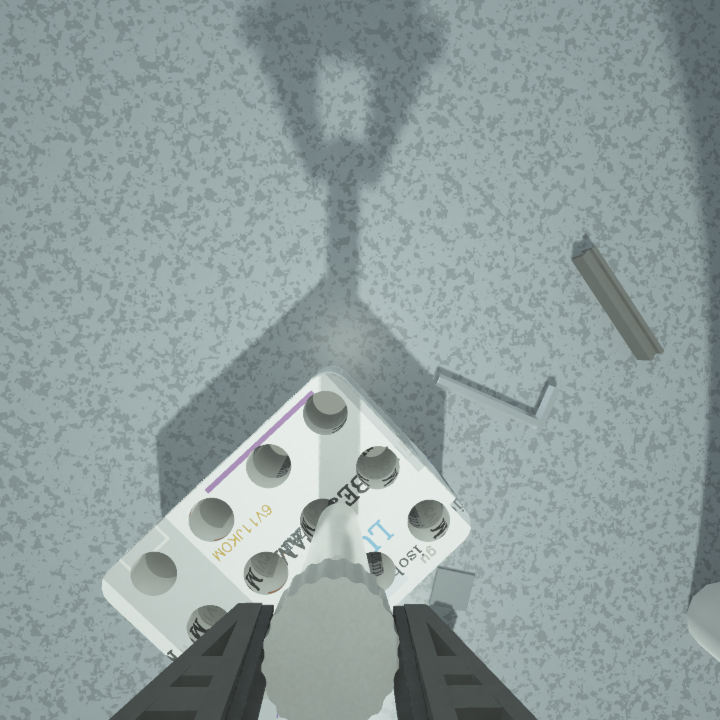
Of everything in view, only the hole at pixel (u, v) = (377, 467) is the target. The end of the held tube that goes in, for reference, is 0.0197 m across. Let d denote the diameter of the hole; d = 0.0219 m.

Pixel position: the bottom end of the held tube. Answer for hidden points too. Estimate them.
(338, 524)
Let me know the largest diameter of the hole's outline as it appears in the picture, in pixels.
44
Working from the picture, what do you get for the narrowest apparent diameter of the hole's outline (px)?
43
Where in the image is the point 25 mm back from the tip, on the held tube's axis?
(337, 536)
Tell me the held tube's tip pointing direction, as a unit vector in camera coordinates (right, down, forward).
[-0.07, 0.25, 0.97]
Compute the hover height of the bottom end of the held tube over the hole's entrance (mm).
4
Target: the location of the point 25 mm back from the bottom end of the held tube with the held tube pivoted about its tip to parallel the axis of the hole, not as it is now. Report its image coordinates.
(337, 555)
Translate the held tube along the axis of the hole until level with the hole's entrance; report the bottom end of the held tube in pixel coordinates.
(338, 520)
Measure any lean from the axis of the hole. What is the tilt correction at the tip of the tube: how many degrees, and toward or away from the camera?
17° toward the camera
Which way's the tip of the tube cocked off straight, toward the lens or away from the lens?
Away
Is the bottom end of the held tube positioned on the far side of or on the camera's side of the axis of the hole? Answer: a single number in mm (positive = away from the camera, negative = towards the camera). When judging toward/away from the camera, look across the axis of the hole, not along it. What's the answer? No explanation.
25
